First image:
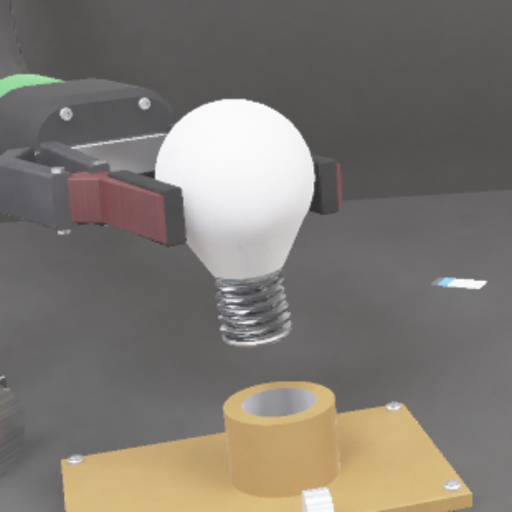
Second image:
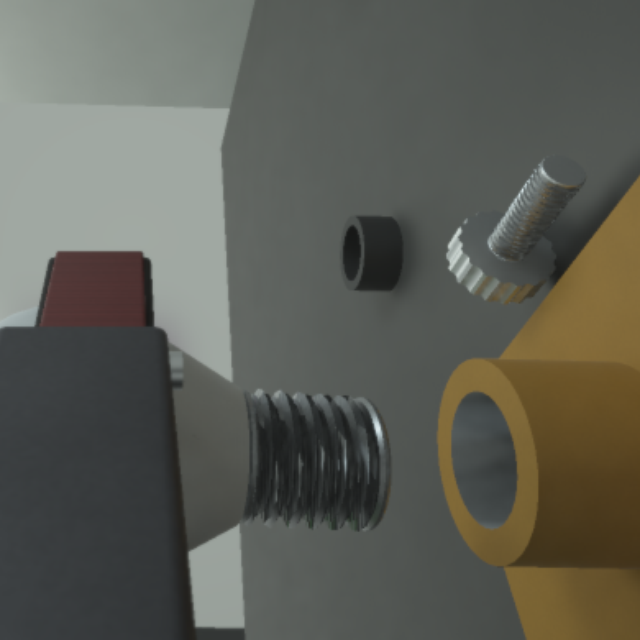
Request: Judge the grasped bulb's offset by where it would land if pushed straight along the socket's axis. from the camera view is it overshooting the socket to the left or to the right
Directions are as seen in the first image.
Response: to the left
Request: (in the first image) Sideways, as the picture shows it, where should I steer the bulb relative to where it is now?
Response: Further right
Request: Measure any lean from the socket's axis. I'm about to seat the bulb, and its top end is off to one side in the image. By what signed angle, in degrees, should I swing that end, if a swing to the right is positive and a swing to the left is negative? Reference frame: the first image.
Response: 2°
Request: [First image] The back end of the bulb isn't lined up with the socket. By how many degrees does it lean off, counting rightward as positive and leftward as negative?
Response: -2°
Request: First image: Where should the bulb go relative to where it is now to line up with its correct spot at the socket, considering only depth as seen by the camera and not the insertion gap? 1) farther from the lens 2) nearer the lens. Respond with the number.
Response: 2
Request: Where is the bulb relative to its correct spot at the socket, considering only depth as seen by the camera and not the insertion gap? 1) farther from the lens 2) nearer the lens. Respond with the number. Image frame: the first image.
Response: 1
